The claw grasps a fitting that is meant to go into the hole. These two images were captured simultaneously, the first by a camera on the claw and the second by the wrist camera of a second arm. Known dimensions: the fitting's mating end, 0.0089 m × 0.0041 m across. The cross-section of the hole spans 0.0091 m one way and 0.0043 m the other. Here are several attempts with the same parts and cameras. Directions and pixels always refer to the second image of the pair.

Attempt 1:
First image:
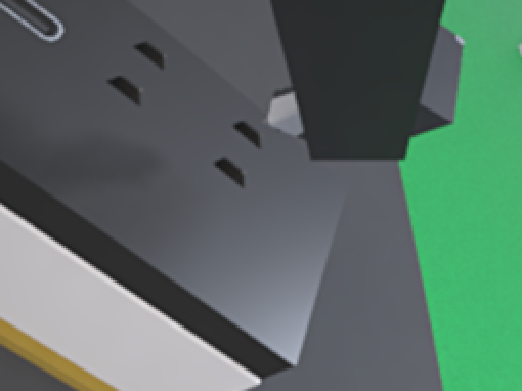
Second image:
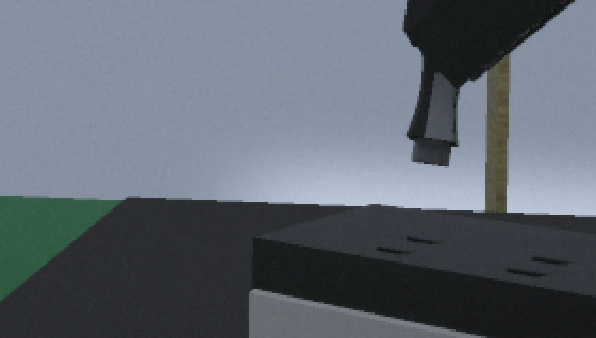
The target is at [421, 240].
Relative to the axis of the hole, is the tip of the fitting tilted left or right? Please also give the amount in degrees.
7 deg left
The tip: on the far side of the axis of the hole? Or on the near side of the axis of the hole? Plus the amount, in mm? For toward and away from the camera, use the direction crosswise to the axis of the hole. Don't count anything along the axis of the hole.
2 mm to the near side
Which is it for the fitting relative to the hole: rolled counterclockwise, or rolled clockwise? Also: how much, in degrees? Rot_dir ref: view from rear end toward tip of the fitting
18 deg counterclockwise
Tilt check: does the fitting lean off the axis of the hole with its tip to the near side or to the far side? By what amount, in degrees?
15 deg to the near side
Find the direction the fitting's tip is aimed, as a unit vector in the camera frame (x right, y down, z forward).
[-0.19, 0.97, -0.17]

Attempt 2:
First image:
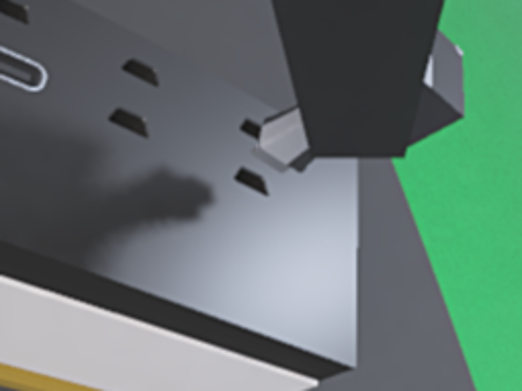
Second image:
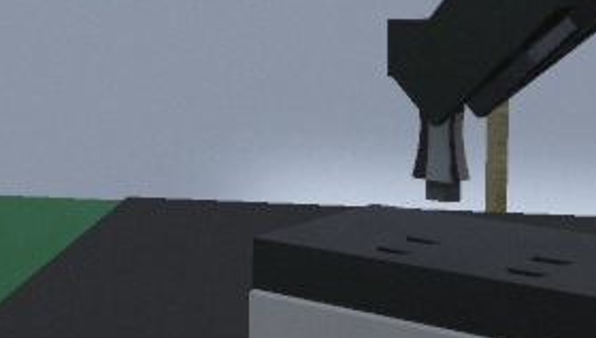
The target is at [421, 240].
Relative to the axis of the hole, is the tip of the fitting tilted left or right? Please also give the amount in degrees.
0 deg
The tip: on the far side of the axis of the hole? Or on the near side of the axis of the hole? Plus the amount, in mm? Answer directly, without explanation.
0 mm
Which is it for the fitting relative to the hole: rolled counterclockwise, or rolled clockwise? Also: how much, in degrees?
5 deg clockwise
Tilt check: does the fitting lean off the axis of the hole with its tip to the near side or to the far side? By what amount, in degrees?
0 deg
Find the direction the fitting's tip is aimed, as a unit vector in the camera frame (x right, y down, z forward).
[-0.01, 1.00, 0.04]

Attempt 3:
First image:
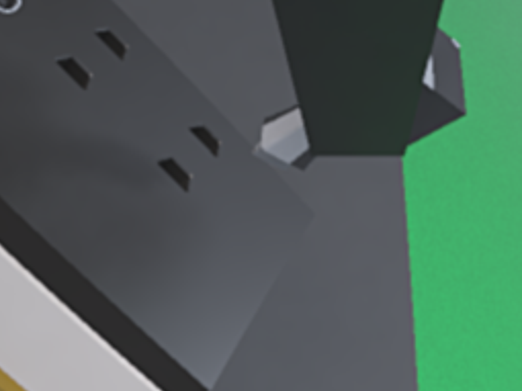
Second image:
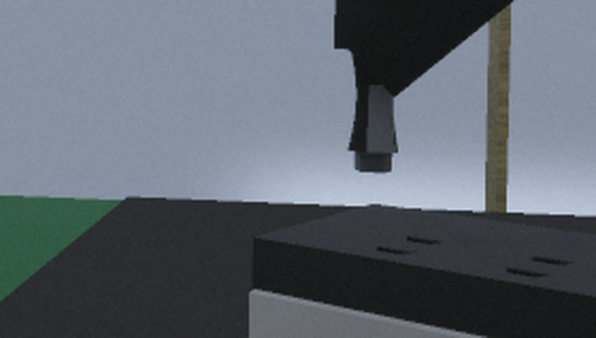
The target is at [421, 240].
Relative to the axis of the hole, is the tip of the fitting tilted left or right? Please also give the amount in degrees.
1 deg left
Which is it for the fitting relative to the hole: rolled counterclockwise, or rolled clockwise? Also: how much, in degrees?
26 deg counterclockwise
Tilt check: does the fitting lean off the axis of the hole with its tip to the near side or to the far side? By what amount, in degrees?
1 deg to the near side
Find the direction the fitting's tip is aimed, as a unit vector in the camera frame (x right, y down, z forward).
[-0.02, 1.00, 0.04]

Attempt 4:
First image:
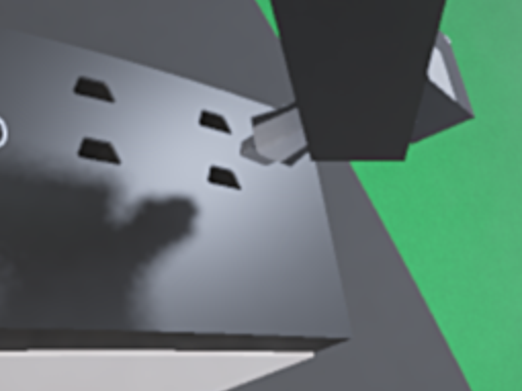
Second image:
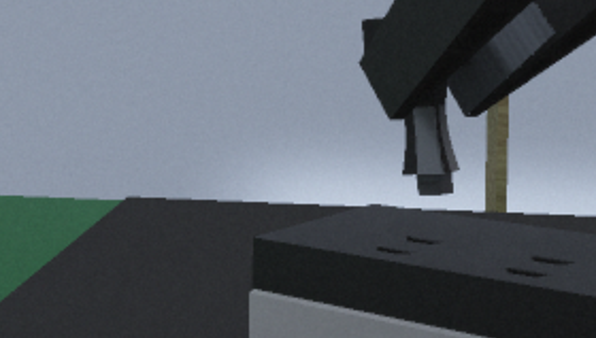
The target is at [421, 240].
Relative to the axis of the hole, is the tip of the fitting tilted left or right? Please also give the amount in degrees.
7 deg right
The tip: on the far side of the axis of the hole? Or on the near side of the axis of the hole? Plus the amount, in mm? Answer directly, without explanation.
1 mm to the near side
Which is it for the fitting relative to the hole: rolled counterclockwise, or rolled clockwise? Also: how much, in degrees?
0 deg
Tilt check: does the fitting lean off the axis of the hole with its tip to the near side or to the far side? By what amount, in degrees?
3 deg to the near side
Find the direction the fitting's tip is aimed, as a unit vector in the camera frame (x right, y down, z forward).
[0.10, 0.99, -0.03]

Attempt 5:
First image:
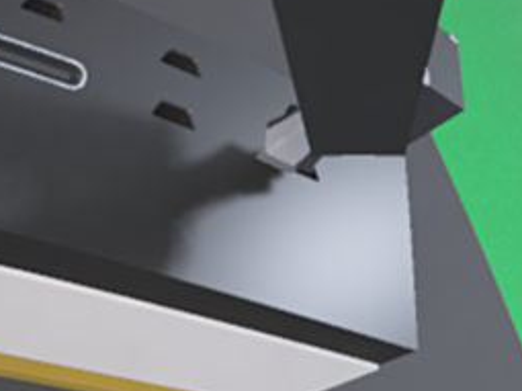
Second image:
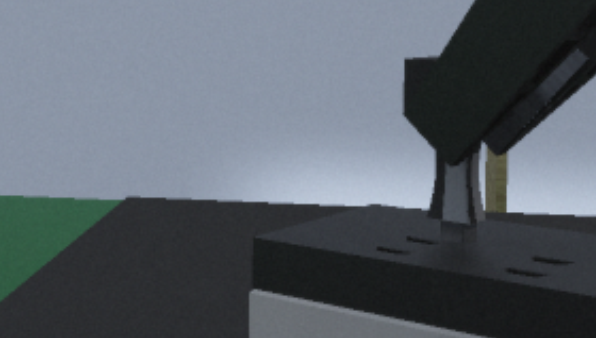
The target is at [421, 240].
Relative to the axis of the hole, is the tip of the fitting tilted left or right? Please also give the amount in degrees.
0 deg
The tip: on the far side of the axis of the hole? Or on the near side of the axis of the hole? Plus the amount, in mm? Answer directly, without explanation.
2 mm to the near side
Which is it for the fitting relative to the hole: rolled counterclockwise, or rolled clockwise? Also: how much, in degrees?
3 deg clockwise
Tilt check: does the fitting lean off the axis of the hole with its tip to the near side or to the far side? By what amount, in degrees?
0 deg
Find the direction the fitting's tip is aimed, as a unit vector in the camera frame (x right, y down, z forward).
[-0.01, 1.00, 0.05]

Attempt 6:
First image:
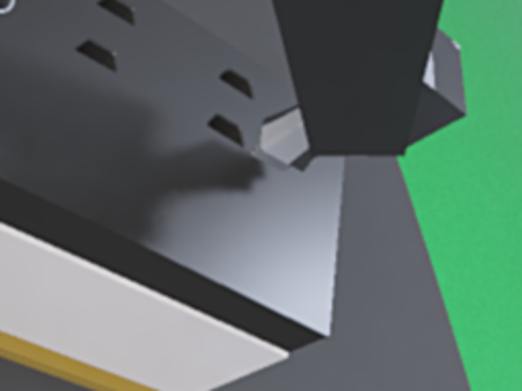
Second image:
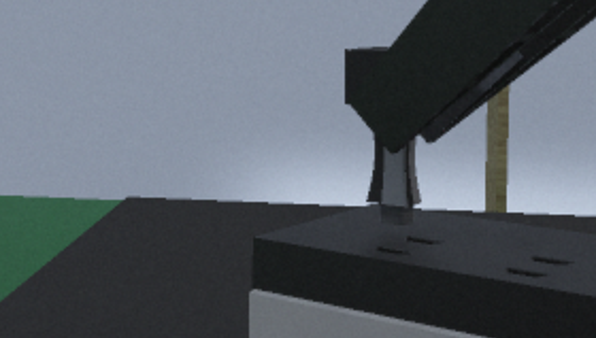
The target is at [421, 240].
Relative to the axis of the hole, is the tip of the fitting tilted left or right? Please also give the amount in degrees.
0 deg
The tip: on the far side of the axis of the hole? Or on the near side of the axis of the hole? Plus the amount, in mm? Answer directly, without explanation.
7 mm to the far side
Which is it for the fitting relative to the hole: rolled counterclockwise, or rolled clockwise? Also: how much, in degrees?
4 deg counterclockwise
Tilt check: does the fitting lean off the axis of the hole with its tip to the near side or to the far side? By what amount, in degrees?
0 deg
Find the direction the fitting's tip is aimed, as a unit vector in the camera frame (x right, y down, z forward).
[-0.01, 1.00, 0.05]
